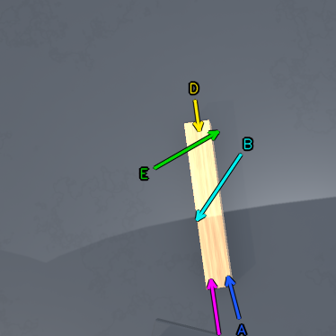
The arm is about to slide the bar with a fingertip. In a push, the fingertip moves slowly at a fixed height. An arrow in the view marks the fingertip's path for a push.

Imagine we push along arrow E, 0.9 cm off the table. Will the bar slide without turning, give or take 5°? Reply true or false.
false
